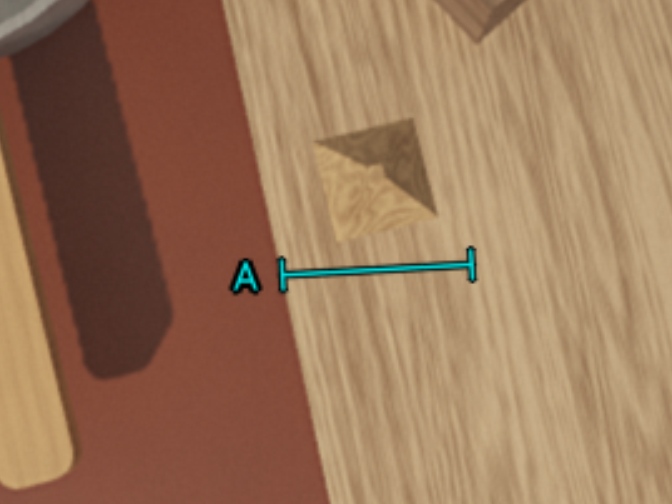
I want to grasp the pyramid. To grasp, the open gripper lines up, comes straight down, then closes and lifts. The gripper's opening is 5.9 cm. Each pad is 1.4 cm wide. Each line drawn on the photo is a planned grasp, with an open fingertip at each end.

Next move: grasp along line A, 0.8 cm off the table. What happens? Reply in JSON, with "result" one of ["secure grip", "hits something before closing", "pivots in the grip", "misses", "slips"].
{"result": "misses"}
